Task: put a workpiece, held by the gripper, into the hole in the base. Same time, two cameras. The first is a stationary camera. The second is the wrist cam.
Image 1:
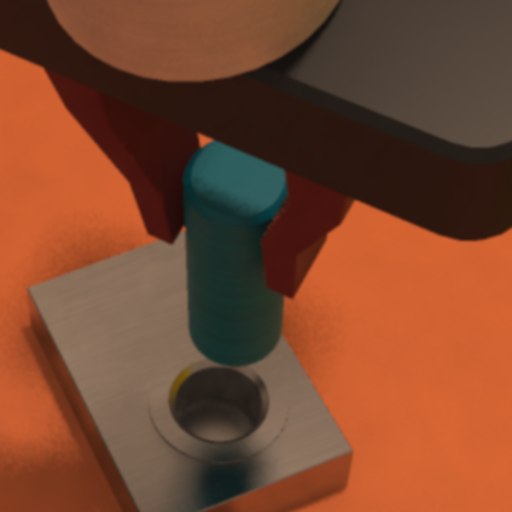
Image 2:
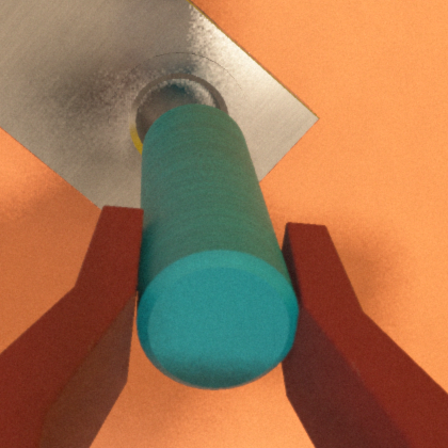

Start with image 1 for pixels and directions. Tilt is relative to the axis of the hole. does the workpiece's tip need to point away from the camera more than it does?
no

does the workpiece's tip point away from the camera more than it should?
yes

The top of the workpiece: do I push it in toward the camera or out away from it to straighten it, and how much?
Out away from the camera, 7 degrees

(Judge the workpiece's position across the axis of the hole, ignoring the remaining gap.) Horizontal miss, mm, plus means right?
3.7 mm

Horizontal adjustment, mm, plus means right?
-3.7 mm

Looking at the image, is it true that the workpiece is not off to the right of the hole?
No
